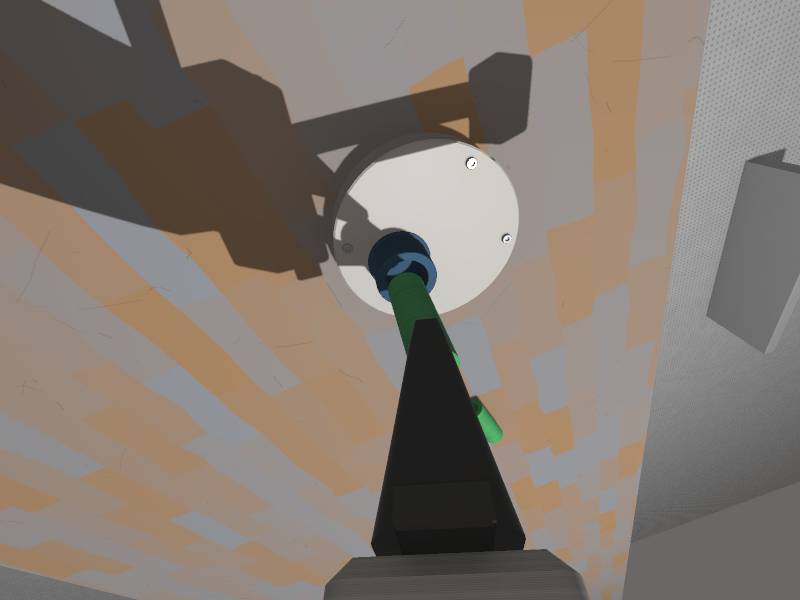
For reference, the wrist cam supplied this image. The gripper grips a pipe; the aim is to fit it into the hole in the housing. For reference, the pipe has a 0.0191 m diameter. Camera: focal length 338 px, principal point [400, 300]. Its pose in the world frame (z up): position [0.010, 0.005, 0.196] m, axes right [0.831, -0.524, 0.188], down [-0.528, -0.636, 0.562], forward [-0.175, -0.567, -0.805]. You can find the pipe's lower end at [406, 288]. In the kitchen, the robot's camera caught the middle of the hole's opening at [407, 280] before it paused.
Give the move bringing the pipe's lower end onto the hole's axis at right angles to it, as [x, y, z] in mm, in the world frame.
[2.0, -1.1, 0.0]

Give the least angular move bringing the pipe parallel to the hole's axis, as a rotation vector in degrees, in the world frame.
[0, 0, 0]

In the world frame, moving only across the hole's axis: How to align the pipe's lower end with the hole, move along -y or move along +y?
-y

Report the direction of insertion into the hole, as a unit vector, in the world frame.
[0.00, 0.00, -1.00]

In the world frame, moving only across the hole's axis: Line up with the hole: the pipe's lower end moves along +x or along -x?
+x

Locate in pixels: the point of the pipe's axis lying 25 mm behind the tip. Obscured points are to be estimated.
[417, 317]

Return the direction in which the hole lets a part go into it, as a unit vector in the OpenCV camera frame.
[-0.19, -0.56, 0.81]

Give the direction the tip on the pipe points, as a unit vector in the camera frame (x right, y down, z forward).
[-0.19, -0.56, 0.81]

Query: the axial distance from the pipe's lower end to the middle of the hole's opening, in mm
7.8 mm

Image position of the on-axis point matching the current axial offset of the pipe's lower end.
[410, 287]

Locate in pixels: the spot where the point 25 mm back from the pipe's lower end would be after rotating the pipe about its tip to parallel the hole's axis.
[417, 317]

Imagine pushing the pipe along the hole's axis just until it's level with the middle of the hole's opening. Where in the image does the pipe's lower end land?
[403, 280]
